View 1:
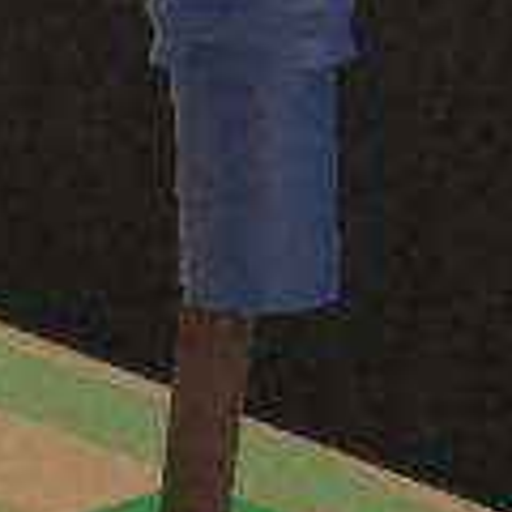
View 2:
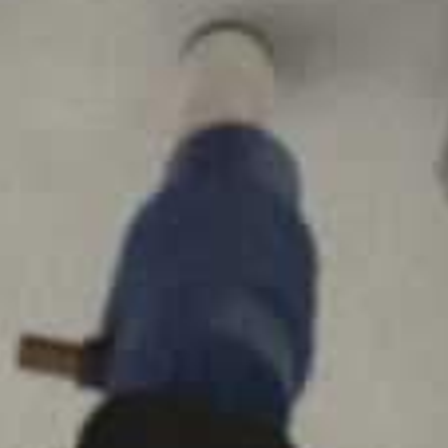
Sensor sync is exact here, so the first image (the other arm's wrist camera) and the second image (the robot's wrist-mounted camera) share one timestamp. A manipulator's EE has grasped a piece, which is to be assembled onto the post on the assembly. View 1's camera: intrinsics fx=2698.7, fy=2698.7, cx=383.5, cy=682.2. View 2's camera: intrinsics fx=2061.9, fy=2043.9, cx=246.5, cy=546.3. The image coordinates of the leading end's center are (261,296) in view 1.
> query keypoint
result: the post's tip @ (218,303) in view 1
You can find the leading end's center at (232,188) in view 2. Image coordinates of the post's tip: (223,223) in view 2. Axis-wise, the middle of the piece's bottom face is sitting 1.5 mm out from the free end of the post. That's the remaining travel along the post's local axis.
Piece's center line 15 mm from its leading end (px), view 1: (255,130)
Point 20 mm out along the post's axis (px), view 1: (243,86)
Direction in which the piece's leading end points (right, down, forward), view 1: [0.02, 0.93, 0.37]
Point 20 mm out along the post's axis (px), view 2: (223,265)
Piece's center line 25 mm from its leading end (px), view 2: (216,281)
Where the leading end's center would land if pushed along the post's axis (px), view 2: (232,186)
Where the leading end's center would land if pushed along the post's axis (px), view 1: (259,312)

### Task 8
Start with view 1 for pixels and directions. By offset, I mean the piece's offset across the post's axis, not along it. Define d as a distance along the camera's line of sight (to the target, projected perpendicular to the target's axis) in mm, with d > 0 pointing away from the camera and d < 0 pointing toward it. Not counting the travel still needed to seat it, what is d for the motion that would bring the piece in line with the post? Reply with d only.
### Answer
1.0

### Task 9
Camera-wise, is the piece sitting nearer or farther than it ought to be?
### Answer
nearer

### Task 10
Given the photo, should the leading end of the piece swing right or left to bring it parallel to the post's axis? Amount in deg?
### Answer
9° left

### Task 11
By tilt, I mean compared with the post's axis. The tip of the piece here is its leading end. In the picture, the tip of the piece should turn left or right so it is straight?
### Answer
left

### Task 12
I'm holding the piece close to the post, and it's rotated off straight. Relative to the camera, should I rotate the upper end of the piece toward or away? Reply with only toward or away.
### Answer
toward

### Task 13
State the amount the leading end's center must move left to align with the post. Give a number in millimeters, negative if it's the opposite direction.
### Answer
3.8

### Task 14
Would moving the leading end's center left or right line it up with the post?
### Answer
Left

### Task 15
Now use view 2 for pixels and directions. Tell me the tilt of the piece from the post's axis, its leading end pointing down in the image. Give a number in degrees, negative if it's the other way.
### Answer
-9

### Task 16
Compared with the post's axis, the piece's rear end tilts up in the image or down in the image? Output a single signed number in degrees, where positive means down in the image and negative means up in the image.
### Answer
9

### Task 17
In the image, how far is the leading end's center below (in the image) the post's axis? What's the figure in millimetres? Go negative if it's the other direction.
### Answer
-3.8
